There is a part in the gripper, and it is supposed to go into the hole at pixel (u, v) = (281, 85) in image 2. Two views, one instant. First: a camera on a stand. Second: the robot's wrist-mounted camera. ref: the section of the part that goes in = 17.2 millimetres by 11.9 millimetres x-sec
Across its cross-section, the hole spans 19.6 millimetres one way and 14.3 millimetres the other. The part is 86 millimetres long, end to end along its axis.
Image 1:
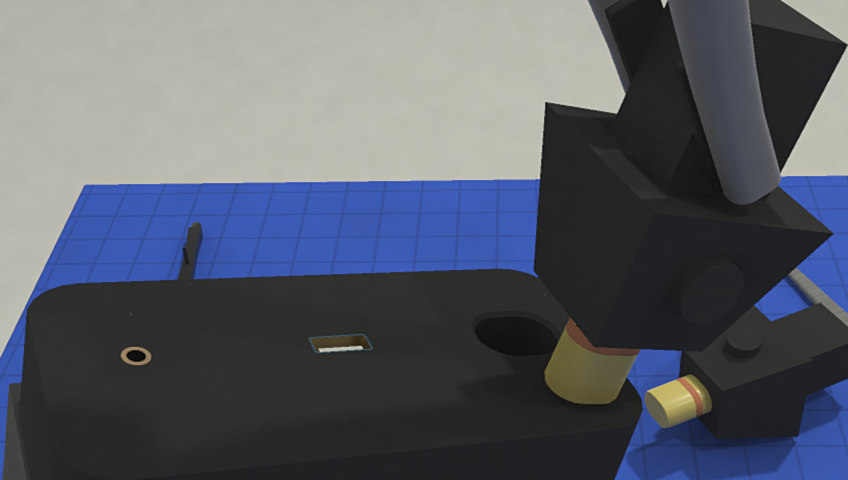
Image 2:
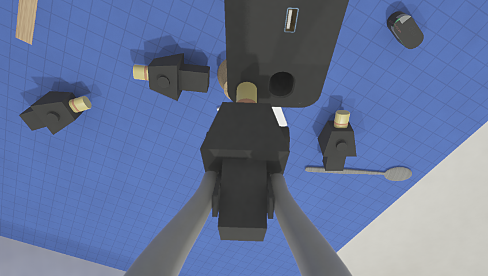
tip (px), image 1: (579, 386)
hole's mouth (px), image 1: (517, 332)
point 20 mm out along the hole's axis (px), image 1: (541, 258)
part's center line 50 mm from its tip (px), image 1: (678, 183)
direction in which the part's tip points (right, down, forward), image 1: [-0.32, 0.84, 0.44]
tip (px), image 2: (246, 91)
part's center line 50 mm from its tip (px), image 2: (244, 164)
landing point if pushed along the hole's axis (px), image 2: (246, 89)
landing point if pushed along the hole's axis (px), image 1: (578, 390)
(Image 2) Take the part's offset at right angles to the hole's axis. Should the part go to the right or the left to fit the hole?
It should go to the right.
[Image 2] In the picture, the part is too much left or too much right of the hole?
Too much left
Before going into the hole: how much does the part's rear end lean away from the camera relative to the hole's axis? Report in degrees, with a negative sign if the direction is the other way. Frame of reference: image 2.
7
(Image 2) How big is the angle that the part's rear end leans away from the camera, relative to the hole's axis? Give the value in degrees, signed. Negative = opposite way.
7
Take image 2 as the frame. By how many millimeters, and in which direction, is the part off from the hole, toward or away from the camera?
2.9 mm away from the camera
